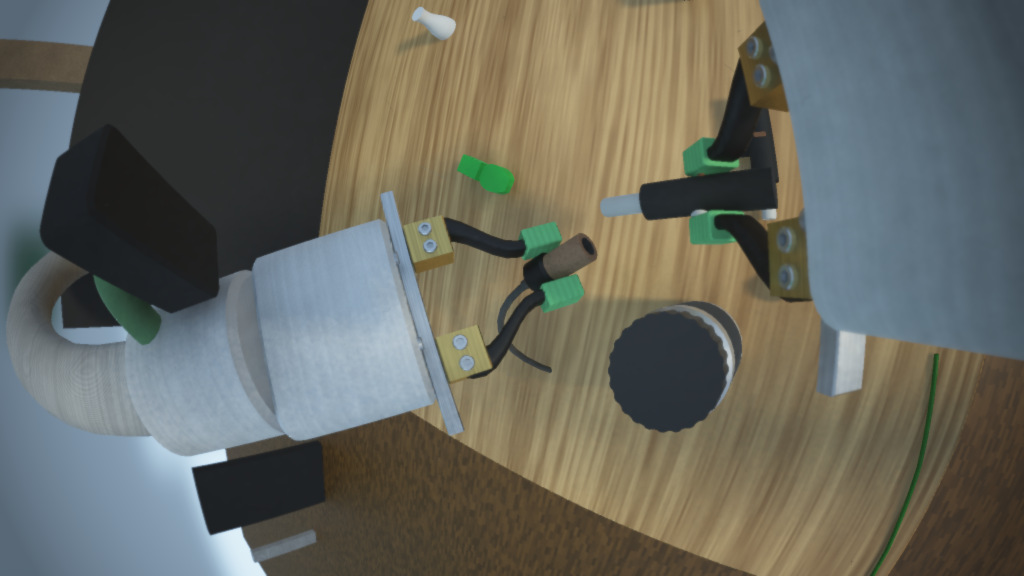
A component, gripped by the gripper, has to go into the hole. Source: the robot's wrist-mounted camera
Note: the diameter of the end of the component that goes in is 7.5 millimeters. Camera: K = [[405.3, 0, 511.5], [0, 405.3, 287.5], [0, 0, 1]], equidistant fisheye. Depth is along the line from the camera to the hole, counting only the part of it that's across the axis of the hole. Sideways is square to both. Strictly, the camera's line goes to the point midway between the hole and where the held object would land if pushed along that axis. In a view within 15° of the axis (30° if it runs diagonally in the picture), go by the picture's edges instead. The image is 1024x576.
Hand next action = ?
Tilt the component's back end 22 degrees toward the top of the picture and 11 degrees away from the viewer, pivoting on its leading end. Move the component 9 mm toward the bottom of the picture. Then push it straight in.

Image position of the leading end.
[604, 207]

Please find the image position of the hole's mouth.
[588, 246]

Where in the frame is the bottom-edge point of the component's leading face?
[606, 215]

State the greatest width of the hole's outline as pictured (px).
19 px

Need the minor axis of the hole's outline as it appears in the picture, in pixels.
8 px

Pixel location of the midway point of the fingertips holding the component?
[703, 197]

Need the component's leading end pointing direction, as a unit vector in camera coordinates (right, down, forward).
[-0.73, 0.01, 0.68]

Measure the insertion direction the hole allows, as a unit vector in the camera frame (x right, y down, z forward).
[-0.68, 0.42, 0.61]

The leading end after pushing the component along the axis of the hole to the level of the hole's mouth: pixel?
[576, 226]

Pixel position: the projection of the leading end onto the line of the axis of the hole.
[617, 228]

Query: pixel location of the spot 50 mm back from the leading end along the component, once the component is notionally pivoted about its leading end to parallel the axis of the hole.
[715, 136]
